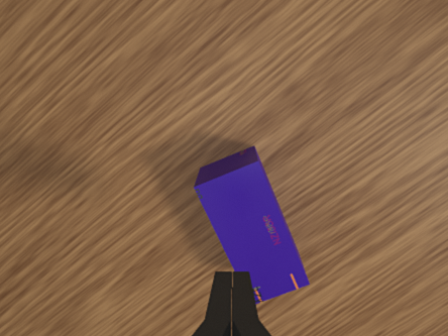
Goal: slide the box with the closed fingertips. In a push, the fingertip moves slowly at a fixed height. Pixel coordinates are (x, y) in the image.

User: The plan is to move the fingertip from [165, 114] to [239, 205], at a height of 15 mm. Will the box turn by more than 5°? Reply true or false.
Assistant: false

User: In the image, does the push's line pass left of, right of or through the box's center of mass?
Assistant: Through it

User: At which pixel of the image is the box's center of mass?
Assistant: [252, 224]

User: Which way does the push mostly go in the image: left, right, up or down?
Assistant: down
